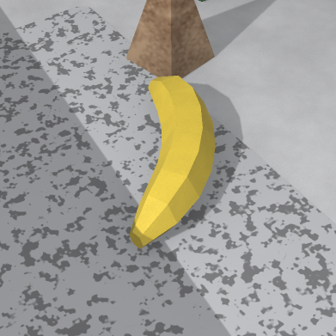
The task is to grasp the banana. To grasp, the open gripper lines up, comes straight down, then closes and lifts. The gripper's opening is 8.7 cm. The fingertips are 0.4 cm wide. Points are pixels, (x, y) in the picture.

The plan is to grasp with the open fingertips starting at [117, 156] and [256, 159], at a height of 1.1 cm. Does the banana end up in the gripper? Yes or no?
Yes
